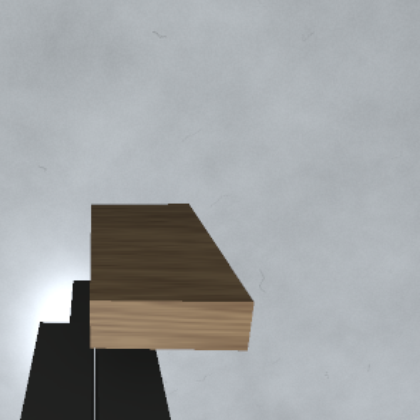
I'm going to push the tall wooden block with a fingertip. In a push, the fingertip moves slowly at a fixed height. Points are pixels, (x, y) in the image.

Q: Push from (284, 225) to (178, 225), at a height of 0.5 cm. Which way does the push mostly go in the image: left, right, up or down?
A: left

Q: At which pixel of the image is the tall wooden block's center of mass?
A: (150, 259)

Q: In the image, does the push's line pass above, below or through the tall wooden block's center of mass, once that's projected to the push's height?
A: Through it

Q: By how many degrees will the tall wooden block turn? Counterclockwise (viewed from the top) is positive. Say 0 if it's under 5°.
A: 0
